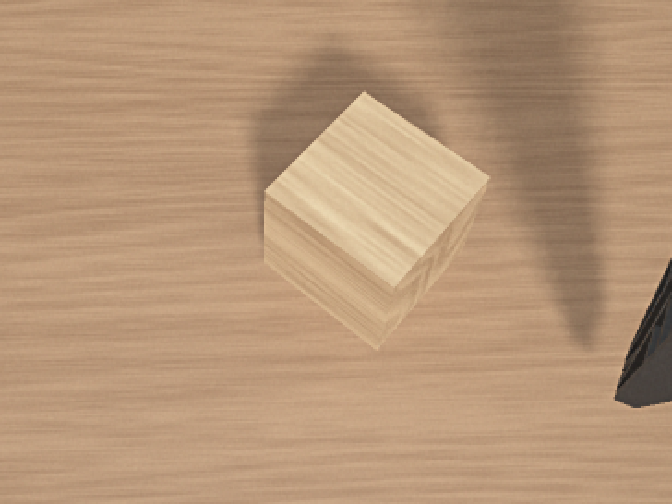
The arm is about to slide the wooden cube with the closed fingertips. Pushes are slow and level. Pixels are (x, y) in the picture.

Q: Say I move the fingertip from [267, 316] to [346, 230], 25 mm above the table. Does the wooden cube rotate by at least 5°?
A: No.
